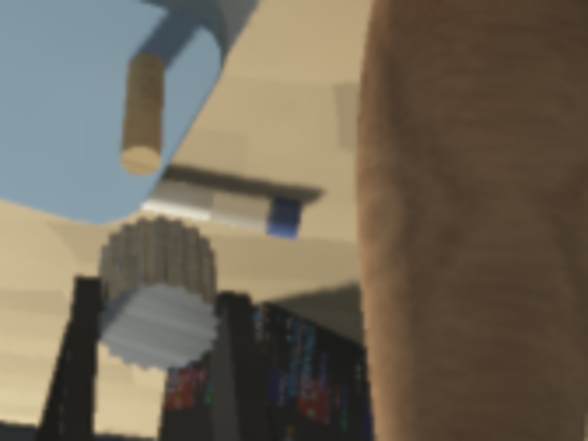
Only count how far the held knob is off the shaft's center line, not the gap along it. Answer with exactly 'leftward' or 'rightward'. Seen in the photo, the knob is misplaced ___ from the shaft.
rightward
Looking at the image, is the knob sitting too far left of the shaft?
No
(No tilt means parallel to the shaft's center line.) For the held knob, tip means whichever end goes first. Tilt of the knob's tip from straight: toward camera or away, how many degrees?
Away, 9°
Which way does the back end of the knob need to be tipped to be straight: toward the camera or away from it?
The back end needs to be tipped away from the camera.
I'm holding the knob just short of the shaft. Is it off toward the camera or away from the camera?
It's off toward the camera.
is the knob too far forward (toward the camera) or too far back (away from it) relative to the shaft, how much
too far forward, 7.4 mm
